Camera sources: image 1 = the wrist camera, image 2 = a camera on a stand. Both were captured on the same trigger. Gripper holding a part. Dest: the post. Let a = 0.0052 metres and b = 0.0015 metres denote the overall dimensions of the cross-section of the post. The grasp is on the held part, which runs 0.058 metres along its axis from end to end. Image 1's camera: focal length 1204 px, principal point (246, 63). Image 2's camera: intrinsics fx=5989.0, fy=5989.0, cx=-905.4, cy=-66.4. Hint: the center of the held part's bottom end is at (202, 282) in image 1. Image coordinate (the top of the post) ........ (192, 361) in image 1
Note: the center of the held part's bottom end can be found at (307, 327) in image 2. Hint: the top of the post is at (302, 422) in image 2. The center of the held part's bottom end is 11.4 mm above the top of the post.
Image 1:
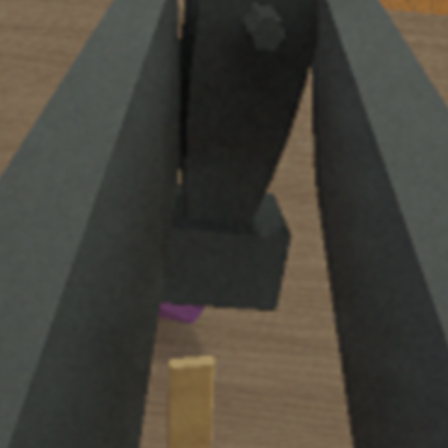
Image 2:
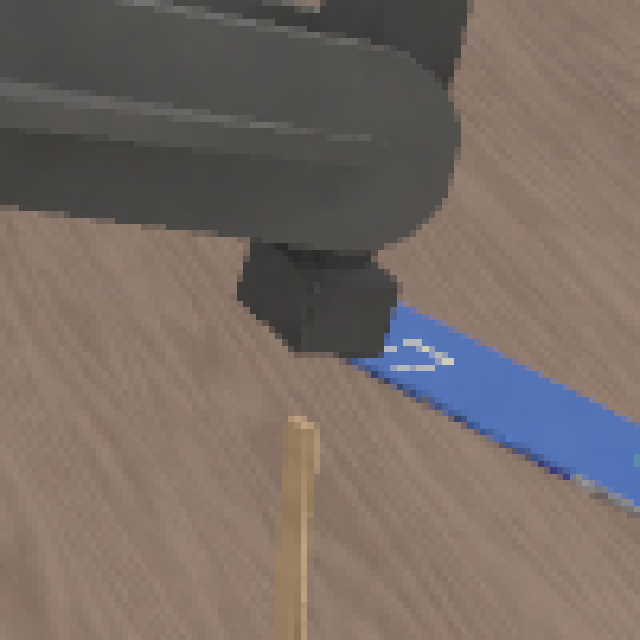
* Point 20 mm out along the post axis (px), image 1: (197, 211)
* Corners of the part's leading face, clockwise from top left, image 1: (130, 252), (260, 262), (278, 313), (137, 303)
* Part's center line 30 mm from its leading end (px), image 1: (249, 17)
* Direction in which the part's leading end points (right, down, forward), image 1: [-0.17, 0.94, 0.30]
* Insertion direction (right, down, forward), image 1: [-0.05, 0.90, 0.44]
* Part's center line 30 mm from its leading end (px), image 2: (376, 78)
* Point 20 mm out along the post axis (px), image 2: (315, 250)
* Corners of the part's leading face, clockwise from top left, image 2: (231, 296), (318, 299), (384, 359), (295, 356)
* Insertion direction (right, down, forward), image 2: [-0.02, 0.97, 0.26]
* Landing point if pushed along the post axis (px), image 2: (300, 425)
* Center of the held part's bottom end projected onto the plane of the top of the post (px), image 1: (198, 365)
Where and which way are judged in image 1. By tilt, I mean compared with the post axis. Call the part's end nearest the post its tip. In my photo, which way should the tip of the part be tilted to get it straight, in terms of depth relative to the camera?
Away from the camera
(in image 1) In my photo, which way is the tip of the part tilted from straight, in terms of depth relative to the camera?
Toward the camera
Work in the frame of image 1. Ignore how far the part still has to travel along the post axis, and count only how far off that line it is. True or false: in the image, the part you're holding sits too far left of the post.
False
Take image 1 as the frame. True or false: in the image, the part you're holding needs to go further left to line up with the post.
True
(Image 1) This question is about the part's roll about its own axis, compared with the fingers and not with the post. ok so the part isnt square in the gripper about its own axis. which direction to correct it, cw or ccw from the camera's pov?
cw
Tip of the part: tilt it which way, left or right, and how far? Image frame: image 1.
7° to the right
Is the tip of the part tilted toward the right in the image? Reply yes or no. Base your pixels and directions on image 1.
no
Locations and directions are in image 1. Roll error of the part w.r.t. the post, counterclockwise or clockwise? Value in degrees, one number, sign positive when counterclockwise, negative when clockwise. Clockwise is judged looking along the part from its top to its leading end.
-2
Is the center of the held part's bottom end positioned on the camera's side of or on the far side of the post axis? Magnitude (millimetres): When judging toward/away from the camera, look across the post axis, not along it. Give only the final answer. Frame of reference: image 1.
Camera's side, 0.6 mm
